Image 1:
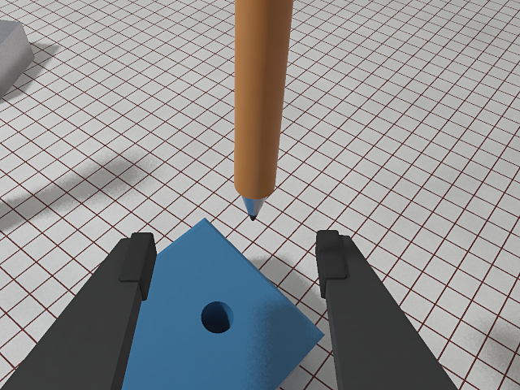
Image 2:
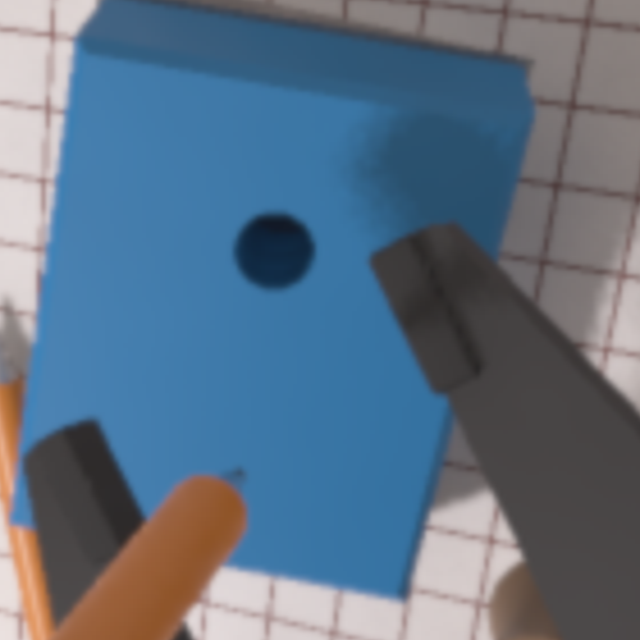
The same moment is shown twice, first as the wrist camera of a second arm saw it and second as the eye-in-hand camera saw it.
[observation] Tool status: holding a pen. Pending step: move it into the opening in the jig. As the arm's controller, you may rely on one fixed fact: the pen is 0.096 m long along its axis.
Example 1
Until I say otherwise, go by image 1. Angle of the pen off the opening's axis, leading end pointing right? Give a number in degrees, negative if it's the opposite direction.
10
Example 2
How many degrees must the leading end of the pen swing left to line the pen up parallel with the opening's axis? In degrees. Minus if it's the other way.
10
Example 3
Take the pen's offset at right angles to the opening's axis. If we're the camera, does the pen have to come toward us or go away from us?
away from us
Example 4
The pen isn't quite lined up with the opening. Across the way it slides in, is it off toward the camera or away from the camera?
toward
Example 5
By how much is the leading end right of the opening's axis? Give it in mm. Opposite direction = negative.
0.5
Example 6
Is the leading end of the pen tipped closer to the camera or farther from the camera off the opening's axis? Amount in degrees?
closer, 6 degrees
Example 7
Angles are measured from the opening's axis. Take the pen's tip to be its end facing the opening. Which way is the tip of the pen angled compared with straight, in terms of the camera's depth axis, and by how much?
Toward the camera, 6°
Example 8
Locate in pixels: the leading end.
[252, 219]
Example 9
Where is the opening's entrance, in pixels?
[217, 317]
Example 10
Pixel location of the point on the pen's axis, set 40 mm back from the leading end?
[262, 34]
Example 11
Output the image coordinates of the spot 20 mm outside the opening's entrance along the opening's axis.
[225, 293]
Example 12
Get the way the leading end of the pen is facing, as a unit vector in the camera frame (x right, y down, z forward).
[-0.04, 0.64, 0.76]
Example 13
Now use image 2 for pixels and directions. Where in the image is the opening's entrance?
[274, 251]
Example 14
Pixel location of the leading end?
[239, 472]
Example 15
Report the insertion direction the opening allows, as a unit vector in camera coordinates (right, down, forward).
[0.17, -0.47, 0.87]
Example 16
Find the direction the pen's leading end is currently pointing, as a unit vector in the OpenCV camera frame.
[0.36, -0.41, 0.84]
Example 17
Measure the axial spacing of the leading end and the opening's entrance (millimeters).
63.5 mm
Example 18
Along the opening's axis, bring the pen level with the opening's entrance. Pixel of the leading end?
[280, 259]
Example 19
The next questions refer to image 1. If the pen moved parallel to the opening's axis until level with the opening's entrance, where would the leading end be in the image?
[217, 321]
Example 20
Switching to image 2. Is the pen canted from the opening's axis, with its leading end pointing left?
no
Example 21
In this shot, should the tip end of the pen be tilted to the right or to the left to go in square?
It should be tilted to the left.
